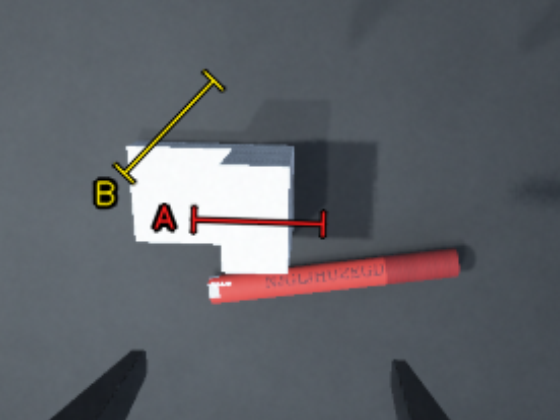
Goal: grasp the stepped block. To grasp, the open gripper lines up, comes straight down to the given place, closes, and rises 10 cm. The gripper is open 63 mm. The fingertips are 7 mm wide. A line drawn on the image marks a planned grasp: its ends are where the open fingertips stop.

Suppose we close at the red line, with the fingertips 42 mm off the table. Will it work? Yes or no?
Yes
